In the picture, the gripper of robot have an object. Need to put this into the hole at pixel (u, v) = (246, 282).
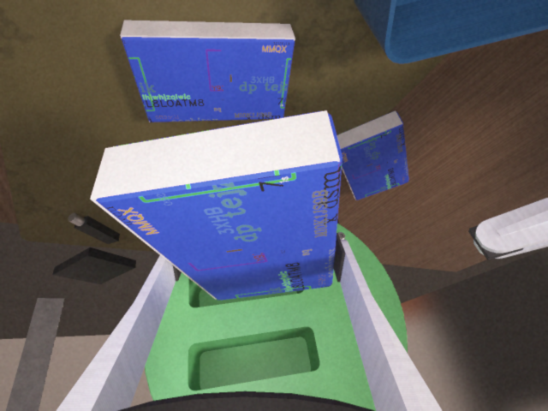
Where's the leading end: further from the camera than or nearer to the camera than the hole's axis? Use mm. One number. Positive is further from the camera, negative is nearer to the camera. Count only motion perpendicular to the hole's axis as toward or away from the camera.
-1.0
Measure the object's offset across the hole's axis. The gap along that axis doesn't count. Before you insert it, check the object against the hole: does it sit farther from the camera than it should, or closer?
Closer
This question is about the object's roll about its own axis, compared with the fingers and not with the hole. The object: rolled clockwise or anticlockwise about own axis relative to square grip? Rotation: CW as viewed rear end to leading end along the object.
anticlockwise
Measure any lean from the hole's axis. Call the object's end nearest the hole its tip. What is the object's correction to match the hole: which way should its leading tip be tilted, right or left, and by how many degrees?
Left, 10 degrees
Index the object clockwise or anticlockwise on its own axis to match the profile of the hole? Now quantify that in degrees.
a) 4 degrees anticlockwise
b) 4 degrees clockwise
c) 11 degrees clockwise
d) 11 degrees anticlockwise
a
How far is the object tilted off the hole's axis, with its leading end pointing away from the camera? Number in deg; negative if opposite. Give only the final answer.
1
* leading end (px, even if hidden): (272, 276)
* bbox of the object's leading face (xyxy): [216, 254, 332, 299]
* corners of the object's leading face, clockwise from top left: (216, 268), (326, 254), (332, 285), (216, 299)
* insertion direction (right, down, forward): [-0.03, 0.54, 0.84]
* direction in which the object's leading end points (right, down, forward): [0.14, 0.52, 0.84]
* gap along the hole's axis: 10.6 mm
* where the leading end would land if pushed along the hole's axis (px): (271, 282)
